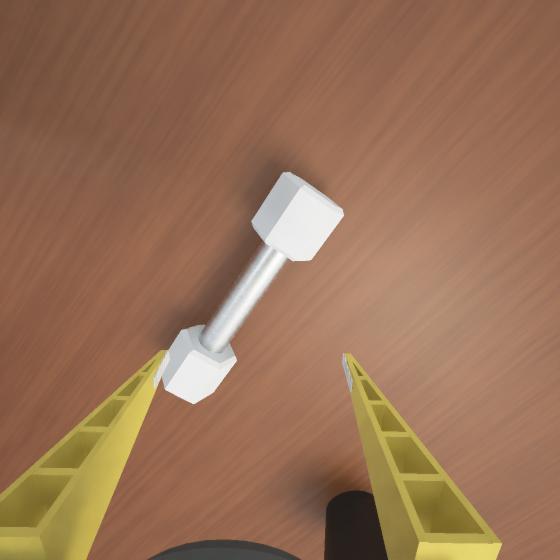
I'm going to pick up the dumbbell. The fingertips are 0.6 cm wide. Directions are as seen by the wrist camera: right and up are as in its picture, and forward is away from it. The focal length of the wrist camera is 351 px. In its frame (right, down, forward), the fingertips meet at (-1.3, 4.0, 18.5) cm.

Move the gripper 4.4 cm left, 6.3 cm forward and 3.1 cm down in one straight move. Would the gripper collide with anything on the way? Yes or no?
No

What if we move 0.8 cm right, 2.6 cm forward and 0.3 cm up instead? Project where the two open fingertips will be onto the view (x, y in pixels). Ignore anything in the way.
(196, 340) and (348, 343)

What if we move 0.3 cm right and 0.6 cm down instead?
(175, 366) and (348, 370)

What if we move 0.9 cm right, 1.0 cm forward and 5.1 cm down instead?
(191, 443) and (355, 446)

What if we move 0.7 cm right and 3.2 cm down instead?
(182, 415) and (355, 418)
